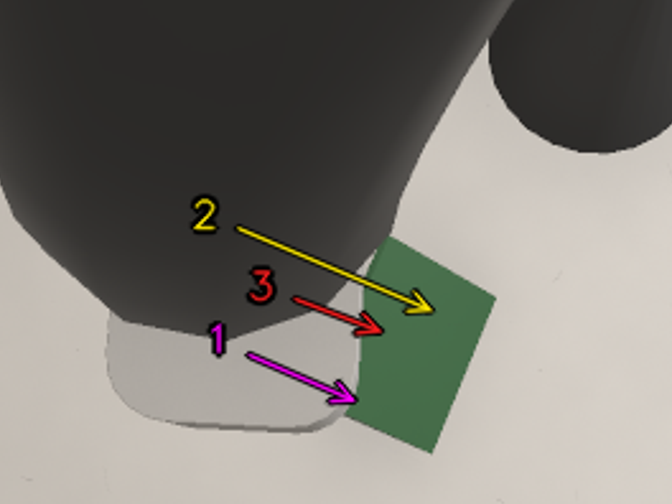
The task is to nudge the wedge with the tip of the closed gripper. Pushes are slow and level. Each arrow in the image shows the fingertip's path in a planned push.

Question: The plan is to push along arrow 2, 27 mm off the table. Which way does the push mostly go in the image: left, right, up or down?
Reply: right

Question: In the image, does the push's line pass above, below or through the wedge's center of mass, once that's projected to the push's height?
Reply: Above it

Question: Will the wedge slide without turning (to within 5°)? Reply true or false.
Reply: false
